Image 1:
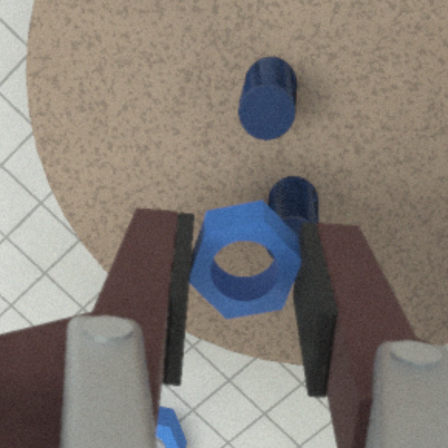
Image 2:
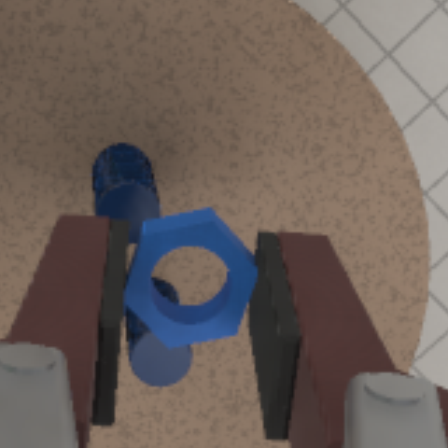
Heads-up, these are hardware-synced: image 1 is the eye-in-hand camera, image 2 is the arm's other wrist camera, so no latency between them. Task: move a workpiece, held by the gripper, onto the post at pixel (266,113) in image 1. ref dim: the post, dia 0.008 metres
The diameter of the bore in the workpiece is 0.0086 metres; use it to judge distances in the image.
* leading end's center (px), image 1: [244, 247]
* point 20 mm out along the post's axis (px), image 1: [260, 156]
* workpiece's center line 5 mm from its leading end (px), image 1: [244, 264]
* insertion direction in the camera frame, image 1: [0.11, -0.38, 0.92]
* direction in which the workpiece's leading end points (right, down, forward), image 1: [0.04, -0.45, 0.89]
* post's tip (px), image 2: [160, 359]
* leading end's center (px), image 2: [188, 268]
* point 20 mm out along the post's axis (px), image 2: [173, 434]
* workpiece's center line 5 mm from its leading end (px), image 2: [189, 281]
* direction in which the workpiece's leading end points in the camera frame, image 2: [0.03, -0.28, 0.96]
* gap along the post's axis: 10.5 mm
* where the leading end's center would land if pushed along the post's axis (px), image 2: [180, 238]
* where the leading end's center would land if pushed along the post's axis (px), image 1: [248, 220]

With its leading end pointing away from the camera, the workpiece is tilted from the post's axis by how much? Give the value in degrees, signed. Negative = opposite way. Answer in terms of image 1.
-3.8

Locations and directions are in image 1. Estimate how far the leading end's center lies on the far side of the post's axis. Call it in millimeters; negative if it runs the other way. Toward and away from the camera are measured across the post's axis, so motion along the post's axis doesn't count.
+15.7

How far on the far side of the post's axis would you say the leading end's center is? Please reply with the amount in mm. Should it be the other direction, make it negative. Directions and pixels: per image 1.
+15.7

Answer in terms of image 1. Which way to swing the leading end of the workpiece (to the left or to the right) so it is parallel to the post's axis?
right

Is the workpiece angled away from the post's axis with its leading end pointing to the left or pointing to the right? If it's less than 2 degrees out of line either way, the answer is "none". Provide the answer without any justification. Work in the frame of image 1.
left
